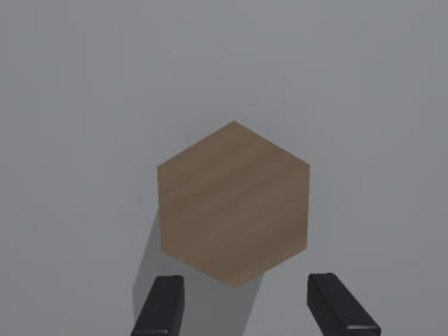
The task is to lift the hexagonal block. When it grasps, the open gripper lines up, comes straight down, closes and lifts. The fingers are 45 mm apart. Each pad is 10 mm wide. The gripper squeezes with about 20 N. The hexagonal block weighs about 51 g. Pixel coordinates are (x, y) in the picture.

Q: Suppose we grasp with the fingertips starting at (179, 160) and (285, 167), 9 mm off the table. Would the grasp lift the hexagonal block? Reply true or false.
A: false
